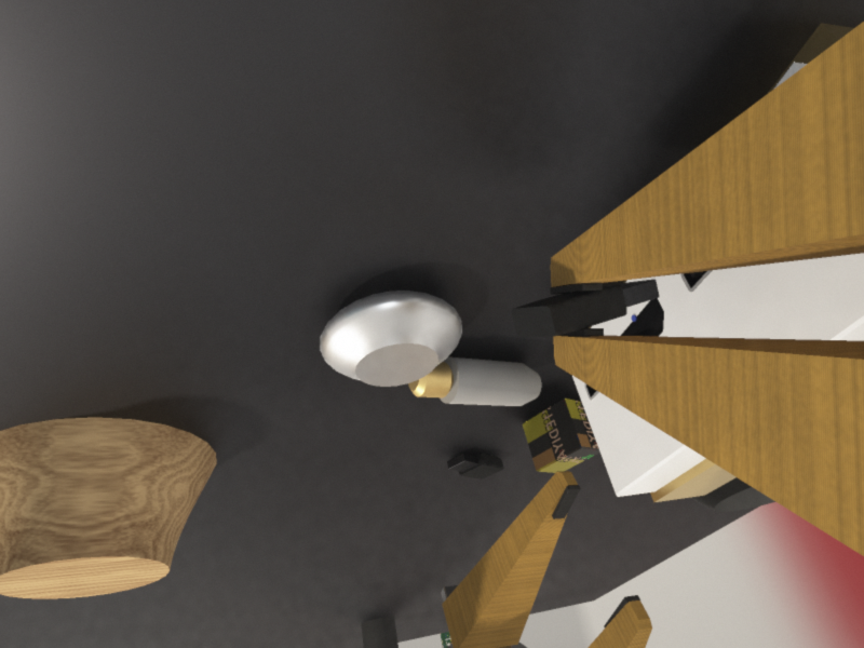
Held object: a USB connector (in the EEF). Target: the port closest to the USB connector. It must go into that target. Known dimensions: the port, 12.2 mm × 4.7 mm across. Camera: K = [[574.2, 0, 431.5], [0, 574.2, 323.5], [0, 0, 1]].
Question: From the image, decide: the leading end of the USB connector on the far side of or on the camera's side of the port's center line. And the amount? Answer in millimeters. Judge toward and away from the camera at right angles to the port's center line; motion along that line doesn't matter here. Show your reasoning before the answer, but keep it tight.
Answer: Tip at (640, 289), port at (701, 266)
Gap along the axis ≈ 16.0 mm
Pushed straight in, it lands at (694, 288)
Its miss has a component of 5.8 px away from the camera
Scale that way ≈ 2.91 px/mm
Offset = 5.8 / 2.91 = 2.0 mm
=> 2.0 mm to the far side
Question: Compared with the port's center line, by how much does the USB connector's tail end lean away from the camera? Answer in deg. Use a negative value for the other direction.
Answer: -6
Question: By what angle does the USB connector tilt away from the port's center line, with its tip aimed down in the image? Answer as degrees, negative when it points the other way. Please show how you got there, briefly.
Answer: Tip at (640, 289)
30 mm back along its center line: (537, 320)
If it were straight, that would be at (528, 292)
The difference has a component of 27.9 px down in the image
At about 4.39 px/mm, that's 27.9 / 4.39 = 6.4 mm
Its tail end leans asin(6.4 / 30) = 12° that way, so its tip points up in the image
=> -12
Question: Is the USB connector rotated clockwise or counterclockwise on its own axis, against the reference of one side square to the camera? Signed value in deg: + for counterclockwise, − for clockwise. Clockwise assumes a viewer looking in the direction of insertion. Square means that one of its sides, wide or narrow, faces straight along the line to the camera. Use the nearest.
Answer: -7
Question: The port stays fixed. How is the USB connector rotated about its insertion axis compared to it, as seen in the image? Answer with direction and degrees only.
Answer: clockwise 35 degrees
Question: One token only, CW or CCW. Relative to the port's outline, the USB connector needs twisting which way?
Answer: CCW
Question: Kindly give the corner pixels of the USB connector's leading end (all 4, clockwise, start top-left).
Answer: (622, 282), (656, 278), (660, 297), (626, 300)
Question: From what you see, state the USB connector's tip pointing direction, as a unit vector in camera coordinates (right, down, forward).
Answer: [0.90, -0.25, 0.35]
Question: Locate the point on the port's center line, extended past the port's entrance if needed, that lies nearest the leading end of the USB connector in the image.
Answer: (646, 266)
